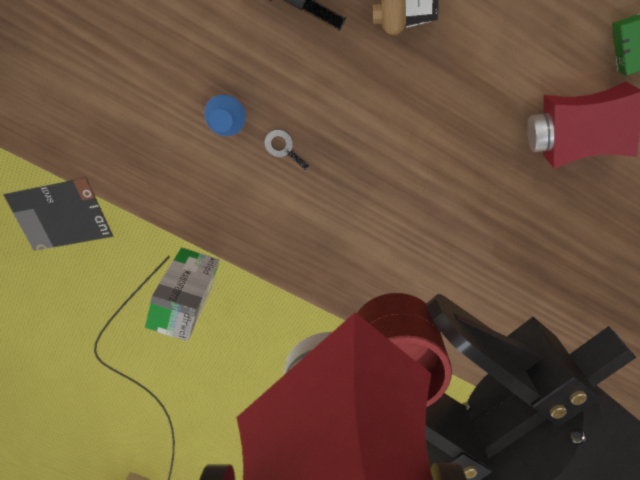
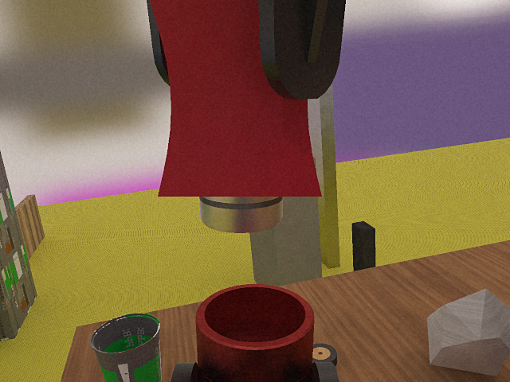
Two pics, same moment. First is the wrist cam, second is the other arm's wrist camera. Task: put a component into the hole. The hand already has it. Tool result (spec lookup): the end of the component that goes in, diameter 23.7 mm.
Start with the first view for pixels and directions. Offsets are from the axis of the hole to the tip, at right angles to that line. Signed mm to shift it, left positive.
-19.4 mm
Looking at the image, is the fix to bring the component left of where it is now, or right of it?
The fix is to bring it right.
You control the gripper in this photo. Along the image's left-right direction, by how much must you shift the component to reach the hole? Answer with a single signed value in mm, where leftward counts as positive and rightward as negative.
-19.4 mm
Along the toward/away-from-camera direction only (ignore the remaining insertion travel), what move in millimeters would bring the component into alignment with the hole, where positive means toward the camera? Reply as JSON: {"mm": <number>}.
{"mm": -17.1}
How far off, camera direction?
17.1 mm too close to the camera.
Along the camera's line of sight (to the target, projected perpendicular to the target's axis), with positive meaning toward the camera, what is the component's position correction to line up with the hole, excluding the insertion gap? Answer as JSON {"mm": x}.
{"mm": -17.1}
